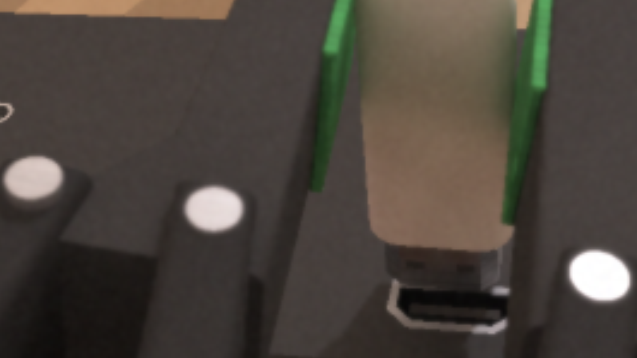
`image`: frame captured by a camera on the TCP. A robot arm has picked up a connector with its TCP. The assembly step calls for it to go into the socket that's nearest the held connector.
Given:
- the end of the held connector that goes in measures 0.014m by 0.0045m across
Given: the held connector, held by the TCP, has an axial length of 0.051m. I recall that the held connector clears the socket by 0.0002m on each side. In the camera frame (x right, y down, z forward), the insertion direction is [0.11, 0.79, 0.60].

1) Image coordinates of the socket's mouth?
(453, 307)
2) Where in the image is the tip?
(442, 274)
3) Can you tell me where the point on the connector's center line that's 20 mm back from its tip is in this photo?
(439, 163)
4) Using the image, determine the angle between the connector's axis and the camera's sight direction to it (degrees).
39
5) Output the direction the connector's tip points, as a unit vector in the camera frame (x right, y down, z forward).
[0.04, 0.79, 0.62]
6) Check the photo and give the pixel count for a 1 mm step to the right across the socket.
8.2
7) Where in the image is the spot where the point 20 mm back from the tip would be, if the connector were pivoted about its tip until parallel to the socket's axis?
(427, 162)
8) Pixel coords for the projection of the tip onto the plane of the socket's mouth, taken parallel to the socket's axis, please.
(444, 284)
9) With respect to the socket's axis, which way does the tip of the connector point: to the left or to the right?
Left
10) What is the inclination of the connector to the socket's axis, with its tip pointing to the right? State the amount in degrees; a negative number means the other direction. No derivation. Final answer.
-4
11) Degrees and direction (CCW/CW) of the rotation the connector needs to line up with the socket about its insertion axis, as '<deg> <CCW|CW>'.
2 CW
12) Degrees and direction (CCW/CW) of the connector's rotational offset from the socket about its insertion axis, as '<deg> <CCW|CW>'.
2 CCW
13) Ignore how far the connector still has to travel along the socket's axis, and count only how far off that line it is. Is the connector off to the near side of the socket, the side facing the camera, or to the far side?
far
